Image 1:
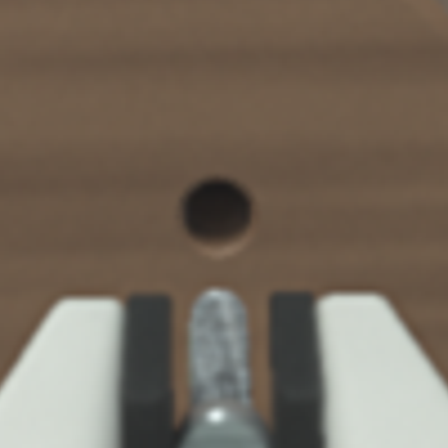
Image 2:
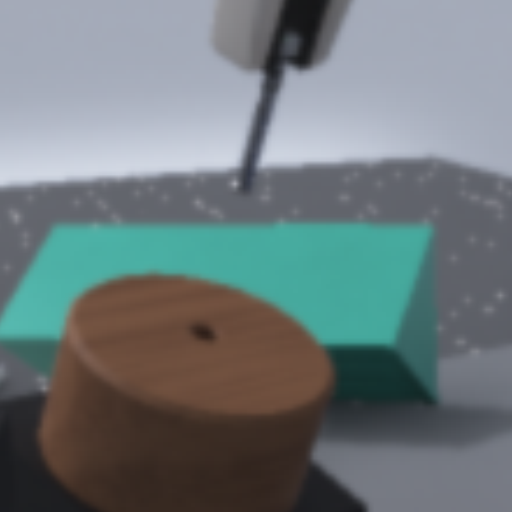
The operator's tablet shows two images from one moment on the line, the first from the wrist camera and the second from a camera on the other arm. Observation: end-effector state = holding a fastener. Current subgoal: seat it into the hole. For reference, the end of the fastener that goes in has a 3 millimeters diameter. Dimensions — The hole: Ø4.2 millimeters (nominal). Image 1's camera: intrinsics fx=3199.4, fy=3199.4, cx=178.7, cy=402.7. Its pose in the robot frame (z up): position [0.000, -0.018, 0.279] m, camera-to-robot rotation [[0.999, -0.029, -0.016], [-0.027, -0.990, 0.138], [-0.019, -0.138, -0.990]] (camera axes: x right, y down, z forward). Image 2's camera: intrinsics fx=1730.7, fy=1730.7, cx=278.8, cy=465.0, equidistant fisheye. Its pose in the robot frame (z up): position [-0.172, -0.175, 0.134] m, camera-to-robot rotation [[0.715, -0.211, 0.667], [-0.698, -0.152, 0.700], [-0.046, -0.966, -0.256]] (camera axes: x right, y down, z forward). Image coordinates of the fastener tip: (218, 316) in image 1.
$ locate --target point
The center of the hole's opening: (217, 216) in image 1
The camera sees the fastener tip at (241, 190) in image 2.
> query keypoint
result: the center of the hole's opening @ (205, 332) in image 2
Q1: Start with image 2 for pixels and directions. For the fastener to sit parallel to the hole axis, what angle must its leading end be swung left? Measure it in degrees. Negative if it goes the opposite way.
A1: 0
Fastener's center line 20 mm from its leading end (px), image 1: (222, 427)
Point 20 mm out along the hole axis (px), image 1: (219, 305)
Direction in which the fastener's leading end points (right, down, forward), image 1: [0.00, -0.29, 0.96]
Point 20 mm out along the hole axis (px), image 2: (237, 217)
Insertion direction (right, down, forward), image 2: [-0.26, 0.81, 0.53]
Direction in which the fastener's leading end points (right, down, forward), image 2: [-0.25, 0.81, 0.53]
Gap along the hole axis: 24.2 mm
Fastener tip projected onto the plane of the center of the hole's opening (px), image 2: (202, 330)
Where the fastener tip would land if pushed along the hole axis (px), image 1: (216, 207)
